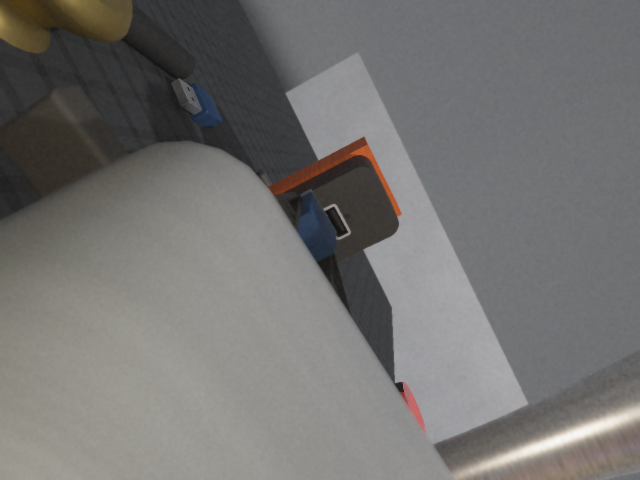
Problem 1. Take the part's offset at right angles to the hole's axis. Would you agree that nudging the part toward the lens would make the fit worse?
Yes

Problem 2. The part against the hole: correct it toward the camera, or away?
away

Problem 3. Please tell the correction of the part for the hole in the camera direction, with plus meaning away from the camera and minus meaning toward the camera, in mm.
+13.0 mm

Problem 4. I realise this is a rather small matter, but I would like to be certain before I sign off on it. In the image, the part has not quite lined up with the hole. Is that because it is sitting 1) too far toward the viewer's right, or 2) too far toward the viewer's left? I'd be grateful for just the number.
2

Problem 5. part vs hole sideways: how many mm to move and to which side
8.0 mm, right

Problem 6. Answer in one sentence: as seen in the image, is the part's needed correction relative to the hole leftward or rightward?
Its needed correction is rightward.
